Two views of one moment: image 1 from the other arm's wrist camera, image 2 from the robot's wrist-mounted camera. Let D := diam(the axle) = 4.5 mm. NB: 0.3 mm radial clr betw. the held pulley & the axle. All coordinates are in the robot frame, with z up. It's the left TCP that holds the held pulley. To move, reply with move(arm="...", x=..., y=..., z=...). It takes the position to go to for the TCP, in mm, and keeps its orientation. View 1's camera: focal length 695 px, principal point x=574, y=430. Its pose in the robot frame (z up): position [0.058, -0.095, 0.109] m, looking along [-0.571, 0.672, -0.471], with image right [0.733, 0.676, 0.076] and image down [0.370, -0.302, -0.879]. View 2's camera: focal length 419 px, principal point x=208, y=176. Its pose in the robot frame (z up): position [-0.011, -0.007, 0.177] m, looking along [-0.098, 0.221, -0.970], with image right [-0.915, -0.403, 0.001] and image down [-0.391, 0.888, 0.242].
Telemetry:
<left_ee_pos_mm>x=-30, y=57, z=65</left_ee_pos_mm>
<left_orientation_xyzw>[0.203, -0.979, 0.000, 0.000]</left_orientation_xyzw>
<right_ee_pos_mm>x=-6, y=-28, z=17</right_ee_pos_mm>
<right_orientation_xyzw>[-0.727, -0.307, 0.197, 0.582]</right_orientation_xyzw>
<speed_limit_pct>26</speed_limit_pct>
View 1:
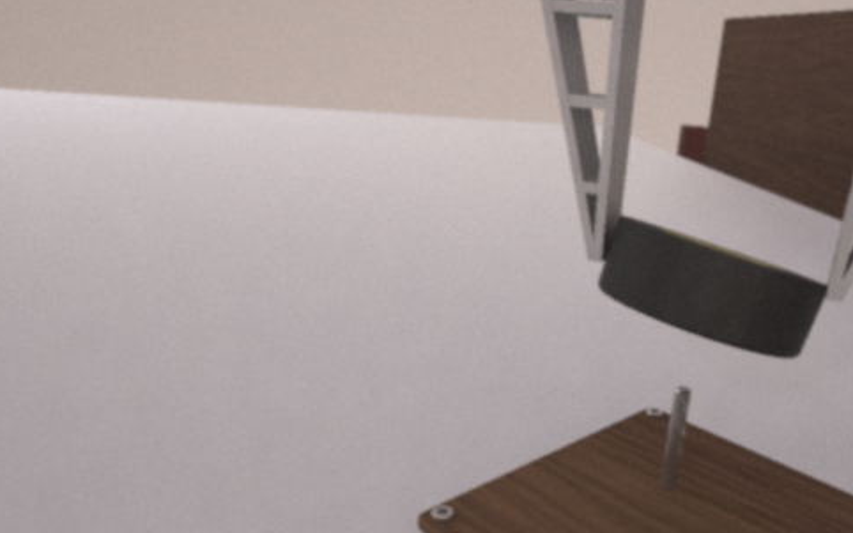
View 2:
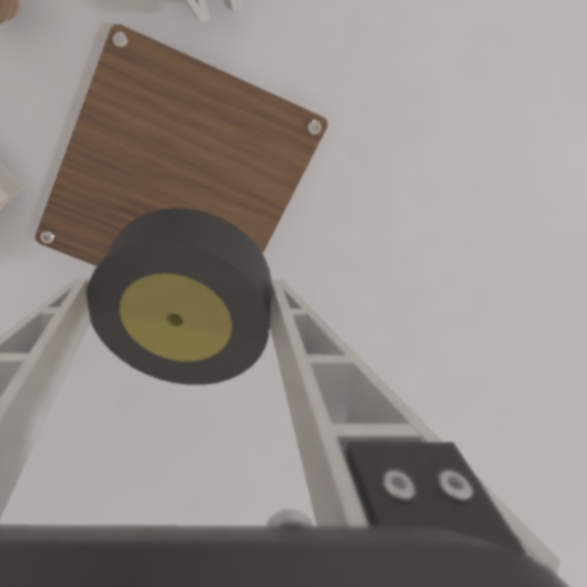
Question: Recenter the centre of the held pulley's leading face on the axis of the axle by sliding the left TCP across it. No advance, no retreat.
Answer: move(arm="left", x=-29, y=54, z=65)
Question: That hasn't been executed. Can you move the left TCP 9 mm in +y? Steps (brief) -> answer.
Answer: Now at x=-30, y=57, z=65
Move by x=0, y=9, z=0
x: -30 + 0 = -30
y: 57 + 9 = 66
z: 65 + 0 = 65
Answer: move(arm="left", x=-30, y=66, z=65)
